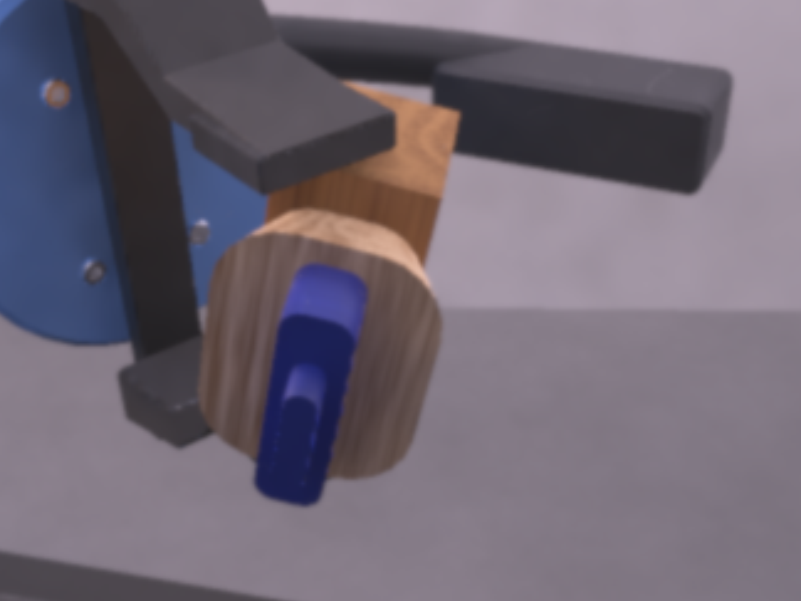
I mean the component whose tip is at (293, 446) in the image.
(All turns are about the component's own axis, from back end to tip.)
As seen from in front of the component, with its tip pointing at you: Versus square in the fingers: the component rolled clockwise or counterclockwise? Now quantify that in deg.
clockwise, 13°
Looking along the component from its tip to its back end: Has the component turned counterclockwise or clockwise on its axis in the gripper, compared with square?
clockwise
